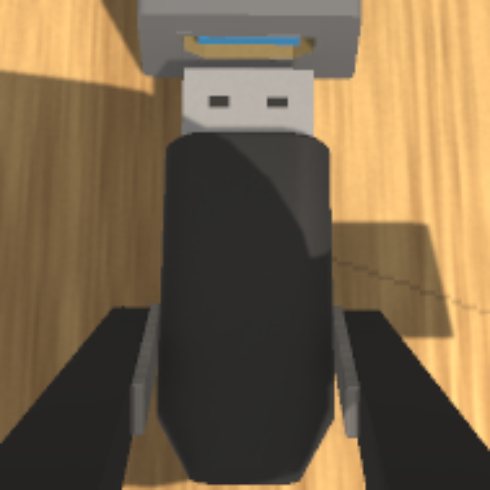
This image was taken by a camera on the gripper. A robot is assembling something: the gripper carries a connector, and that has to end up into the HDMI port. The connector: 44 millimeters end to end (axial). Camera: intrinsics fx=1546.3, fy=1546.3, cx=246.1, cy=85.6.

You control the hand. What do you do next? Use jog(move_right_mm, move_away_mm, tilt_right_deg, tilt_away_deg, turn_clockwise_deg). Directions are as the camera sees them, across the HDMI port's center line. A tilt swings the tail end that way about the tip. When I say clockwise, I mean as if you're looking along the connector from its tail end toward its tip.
jog(0.0, 0.0, 0, 0, 0)

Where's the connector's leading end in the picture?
(248, 76)

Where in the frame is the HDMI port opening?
(248, 47)

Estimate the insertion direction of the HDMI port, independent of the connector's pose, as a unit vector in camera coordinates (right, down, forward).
[0.01, -0.89, 0.46]

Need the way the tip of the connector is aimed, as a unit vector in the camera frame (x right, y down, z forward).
[0.01, -0.89, 0.46]

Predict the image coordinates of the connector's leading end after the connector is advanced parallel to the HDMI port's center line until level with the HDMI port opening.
(248, 47)

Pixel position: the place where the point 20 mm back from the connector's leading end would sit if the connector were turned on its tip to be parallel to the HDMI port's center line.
(246, 247)
